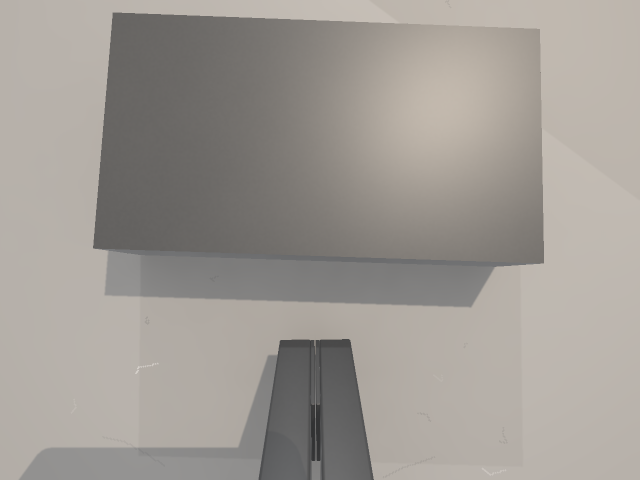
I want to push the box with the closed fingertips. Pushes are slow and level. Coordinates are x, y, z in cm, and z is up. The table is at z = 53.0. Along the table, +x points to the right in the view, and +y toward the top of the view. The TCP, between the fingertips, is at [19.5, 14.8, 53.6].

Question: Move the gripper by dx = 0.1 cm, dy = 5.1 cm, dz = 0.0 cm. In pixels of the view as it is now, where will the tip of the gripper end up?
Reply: [319, 166]

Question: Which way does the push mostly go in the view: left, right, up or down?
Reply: up

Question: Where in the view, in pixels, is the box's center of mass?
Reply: [322, 152]

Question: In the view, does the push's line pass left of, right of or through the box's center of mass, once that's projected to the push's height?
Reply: Through it

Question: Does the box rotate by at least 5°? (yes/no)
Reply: no
